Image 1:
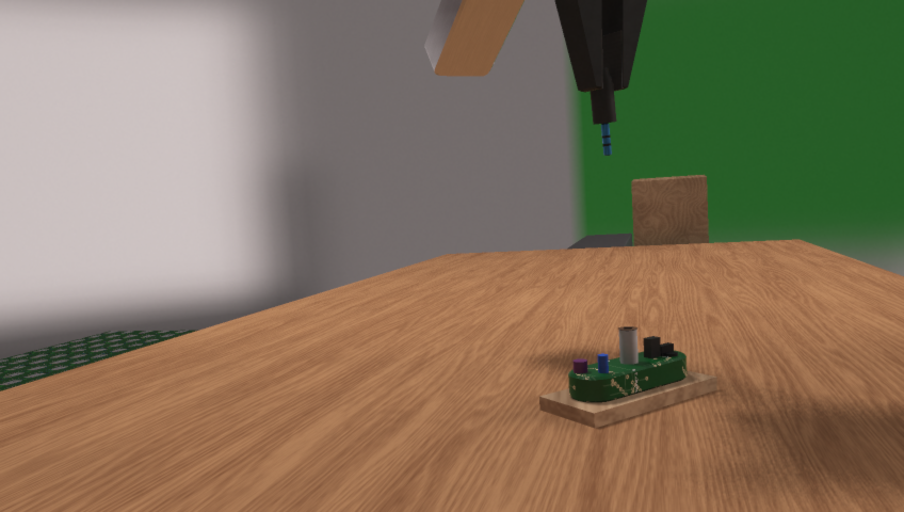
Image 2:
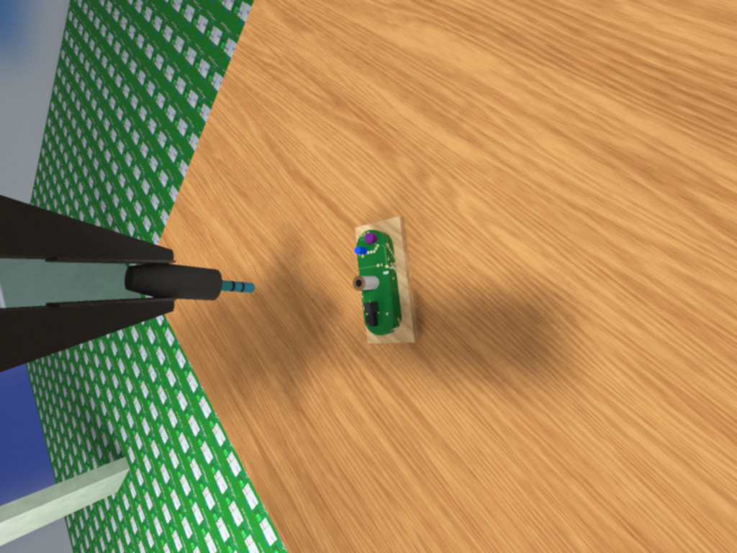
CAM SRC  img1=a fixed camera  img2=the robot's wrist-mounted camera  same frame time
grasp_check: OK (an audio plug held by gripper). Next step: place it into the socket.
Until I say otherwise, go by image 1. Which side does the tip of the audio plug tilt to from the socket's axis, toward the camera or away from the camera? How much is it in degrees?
Away, 7°

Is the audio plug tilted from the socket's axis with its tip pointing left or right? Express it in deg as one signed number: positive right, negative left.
3

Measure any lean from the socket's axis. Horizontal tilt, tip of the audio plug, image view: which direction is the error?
Right

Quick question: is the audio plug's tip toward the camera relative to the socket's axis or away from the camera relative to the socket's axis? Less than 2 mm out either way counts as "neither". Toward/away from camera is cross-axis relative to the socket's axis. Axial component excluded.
Away

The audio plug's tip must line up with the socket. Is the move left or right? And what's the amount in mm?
Right, 5.3 mm
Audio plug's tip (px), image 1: (607, 155)
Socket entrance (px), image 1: (627, 328)
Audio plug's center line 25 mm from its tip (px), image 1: (602, 97)
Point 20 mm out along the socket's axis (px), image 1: (625, 282)
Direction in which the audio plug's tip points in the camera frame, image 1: [0.13, 0.97, 0.19]
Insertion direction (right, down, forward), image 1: [0.06, 0.99, 0.09]
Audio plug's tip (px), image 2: (252, 287)
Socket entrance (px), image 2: (358, 283)
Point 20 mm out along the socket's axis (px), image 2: (335, 284)
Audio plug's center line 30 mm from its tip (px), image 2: (158, 280)
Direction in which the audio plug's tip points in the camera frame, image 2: [0.60, 0.10, 0.79]
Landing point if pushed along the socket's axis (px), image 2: (371, 282)
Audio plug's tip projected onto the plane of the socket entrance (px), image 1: (615, 325)

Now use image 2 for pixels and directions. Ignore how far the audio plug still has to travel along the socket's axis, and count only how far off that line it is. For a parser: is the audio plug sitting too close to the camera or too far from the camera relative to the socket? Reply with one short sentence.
It is too close to the camera.
